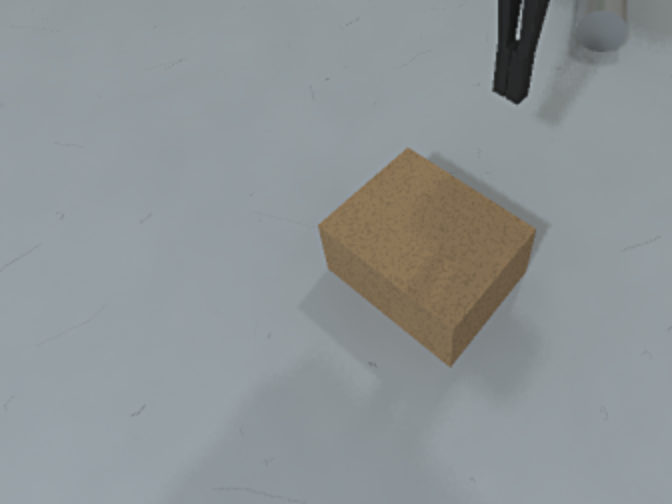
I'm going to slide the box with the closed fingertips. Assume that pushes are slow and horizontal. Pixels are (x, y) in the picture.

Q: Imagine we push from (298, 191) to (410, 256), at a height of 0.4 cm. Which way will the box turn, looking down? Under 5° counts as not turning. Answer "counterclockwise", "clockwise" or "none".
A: none
